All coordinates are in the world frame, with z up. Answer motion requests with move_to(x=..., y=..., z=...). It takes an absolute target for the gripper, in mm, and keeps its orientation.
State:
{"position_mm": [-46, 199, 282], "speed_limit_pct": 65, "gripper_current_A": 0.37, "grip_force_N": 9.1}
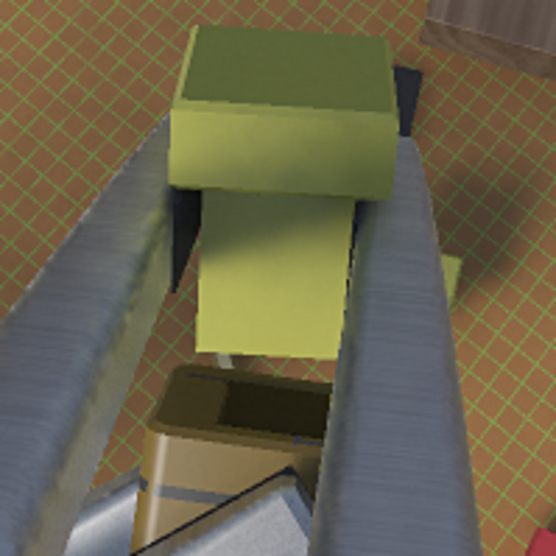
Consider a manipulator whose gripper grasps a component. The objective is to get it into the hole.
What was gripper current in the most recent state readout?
0.37 A
